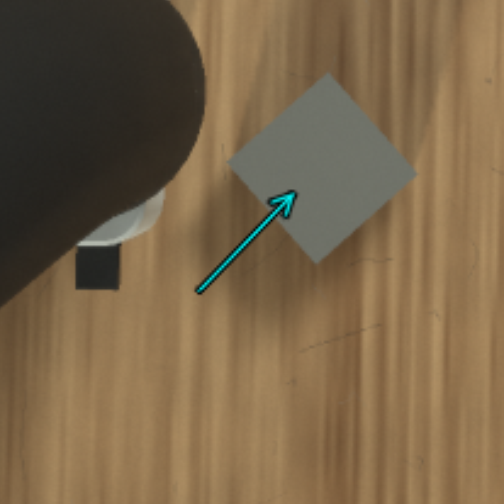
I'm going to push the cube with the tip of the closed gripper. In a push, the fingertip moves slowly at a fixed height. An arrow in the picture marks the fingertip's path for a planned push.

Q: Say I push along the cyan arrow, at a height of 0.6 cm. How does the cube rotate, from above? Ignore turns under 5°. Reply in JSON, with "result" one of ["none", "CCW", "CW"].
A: {"result": "none"}
